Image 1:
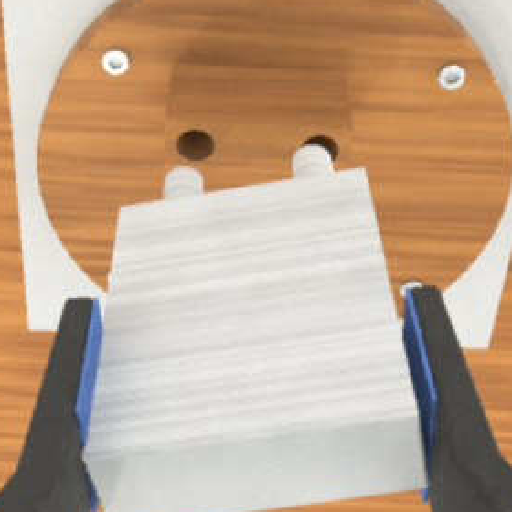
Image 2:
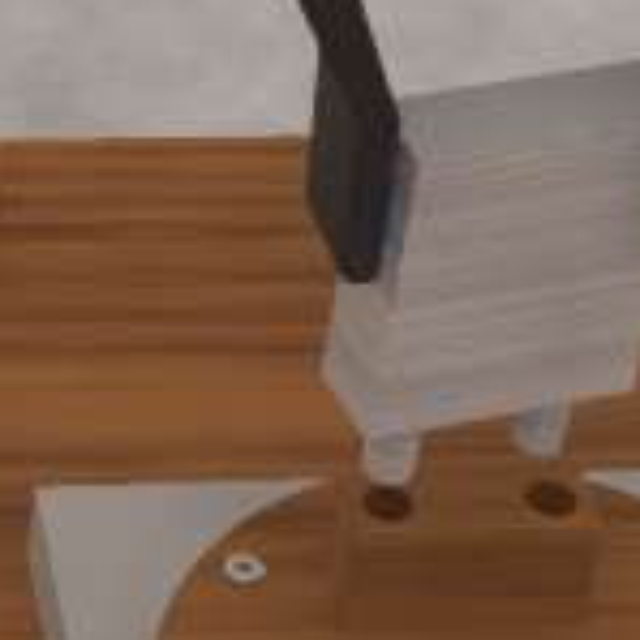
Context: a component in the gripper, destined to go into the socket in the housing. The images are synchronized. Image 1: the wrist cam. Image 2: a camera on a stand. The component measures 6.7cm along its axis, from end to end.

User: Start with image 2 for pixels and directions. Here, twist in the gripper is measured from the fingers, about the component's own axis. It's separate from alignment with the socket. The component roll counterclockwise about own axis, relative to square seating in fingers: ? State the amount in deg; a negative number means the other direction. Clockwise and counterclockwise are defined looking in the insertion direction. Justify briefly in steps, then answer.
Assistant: Across its tip, its midline runs from (364, 475) to (557, 439)
Square in the fingers, that would run from (358, 464) to (564, 450)
So it's rolled about 9° counterclockwise
Answer: 9
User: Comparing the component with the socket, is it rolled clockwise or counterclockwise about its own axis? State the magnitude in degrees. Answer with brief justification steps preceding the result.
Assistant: Across its tip, its midline runs from (364, 475) to (557, 439)
Matched to the socket, that would run from (356, 458) to (567, 456)
So it's rolled about 14° counterclockwise
Answer: 14° counterclockwise
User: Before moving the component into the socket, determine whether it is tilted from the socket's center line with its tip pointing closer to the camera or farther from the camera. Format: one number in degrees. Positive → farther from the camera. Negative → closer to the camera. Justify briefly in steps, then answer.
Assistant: Tip at (462, 457)
50 mm back along its center line: (514, 202)
If it were straight, that would be at (508, 205)
The difference has a component of 4.1 px farther from the camera
At about 4.05 px/mm, that's 4.1 / 4.05 = 1.0 mm
Its rear end leans asin(1.0 / 50) = 1° that way, so its tip points closer to the camera
Answer: -1
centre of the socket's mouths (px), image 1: (257, 148)
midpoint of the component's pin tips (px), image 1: (247, 169)
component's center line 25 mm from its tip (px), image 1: (250, 256)
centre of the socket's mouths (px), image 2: (469, 500)
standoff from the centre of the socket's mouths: 8.3 mm
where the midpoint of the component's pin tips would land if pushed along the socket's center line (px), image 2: (454, 497)
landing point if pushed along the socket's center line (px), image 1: (247, 144)
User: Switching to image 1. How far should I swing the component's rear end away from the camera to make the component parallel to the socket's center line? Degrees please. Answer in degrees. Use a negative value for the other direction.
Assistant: 1
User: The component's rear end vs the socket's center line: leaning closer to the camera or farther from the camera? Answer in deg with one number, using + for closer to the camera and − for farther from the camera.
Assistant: 1
